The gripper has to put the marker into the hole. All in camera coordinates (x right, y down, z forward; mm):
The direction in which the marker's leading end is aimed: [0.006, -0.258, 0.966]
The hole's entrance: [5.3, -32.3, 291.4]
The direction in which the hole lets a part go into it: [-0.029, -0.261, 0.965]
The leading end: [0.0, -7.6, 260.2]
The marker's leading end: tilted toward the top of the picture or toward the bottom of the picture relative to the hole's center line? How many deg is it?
Down, 0.1 degrees

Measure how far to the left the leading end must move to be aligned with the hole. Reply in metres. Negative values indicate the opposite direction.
-0.0064

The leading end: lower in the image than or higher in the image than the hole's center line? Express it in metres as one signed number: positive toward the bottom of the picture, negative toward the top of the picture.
0.0157

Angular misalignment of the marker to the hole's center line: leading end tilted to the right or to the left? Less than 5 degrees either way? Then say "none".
none
